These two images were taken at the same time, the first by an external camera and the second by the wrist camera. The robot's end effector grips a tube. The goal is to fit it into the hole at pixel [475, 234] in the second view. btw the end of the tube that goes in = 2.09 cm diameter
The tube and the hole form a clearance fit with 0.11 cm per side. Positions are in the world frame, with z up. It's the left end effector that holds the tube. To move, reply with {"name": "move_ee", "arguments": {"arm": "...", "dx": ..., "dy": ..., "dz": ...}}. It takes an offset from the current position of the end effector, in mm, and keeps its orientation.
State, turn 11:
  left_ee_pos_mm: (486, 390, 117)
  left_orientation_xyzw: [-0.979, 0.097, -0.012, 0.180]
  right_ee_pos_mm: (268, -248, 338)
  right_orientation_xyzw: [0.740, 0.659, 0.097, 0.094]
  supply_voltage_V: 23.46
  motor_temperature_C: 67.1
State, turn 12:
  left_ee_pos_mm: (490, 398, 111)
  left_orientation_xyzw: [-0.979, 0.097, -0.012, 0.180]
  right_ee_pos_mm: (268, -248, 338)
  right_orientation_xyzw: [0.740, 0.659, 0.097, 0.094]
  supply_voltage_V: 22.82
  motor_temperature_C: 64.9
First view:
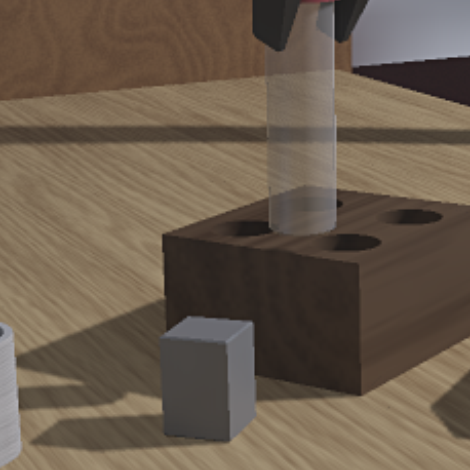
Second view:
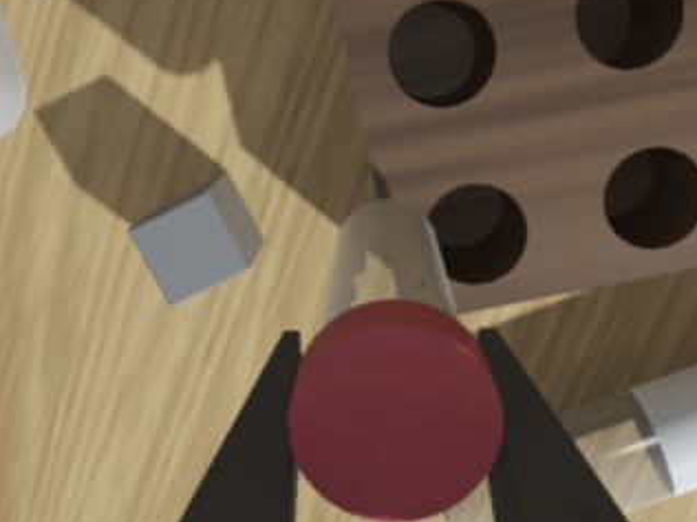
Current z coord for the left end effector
111 mm
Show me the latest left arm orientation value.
[-0.979, 0.097, -0.012, 0.180]
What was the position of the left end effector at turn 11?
(486, 390, 117)
